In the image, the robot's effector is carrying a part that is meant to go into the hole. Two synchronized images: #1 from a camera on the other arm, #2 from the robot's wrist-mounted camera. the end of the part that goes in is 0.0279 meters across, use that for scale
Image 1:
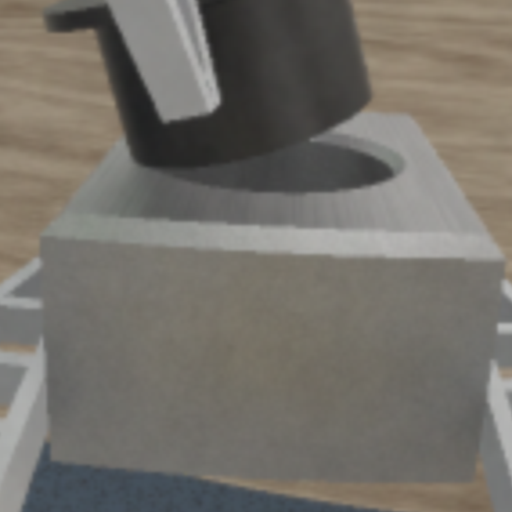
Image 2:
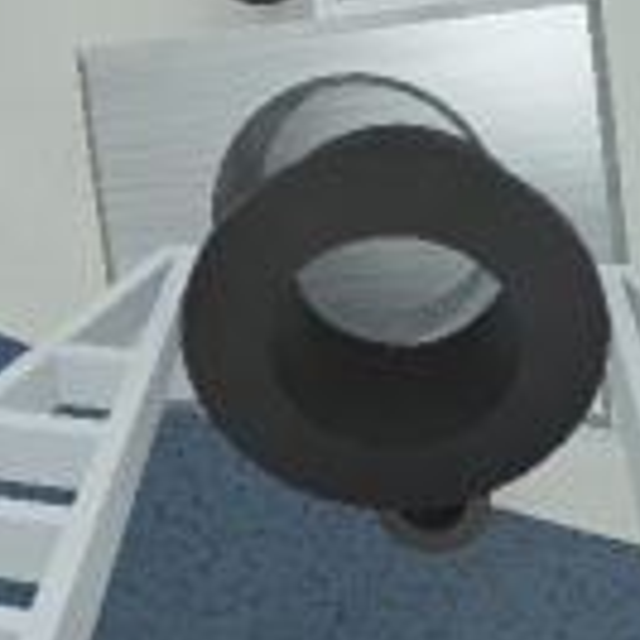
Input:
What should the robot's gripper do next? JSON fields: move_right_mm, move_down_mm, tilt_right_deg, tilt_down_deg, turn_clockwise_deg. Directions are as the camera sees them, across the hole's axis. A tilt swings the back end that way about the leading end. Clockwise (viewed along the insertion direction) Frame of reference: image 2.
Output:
{"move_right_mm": -5.0, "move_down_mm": -1.9, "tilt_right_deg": -5, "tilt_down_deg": -16, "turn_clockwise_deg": 0}
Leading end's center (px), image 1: (250, 120)
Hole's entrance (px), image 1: (271, 154)
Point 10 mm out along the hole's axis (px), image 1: (275, 69)
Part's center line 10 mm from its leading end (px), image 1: (227, 34)
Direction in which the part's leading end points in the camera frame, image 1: [0.24, 0.96, 0.17]
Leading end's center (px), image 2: (398, 251)
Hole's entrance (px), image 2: (356, 222)
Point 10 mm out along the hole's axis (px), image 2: (340, 241)
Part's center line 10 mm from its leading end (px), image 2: (396, 302)
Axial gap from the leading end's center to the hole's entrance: 4.9 mm
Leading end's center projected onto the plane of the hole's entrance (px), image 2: (404, 241)
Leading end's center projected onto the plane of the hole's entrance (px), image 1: (248, 163)

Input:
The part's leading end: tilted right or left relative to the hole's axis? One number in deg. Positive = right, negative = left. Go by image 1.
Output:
17

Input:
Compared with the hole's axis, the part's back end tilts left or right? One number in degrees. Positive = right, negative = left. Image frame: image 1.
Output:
-17
